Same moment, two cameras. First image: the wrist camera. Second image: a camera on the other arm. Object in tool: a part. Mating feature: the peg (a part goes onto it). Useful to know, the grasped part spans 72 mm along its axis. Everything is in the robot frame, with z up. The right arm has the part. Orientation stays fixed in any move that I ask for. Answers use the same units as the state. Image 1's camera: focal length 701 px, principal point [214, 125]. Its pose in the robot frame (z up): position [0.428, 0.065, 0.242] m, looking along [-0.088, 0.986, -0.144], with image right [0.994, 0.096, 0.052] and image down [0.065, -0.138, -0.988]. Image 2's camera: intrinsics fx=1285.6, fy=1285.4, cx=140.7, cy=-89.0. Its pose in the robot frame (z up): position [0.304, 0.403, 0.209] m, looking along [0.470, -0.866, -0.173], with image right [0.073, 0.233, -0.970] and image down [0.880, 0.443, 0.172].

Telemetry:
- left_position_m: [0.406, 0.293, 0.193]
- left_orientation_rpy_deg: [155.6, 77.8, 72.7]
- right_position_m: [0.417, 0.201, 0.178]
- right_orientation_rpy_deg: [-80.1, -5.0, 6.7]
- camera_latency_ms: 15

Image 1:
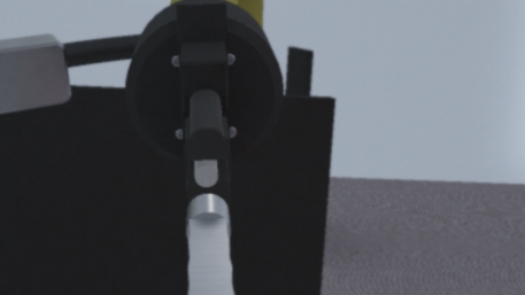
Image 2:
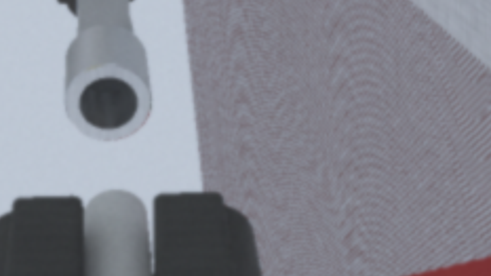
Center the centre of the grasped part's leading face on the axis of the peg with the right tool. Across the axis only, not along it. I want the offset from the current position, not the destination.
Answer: [0.000, 0.000, 0.000]
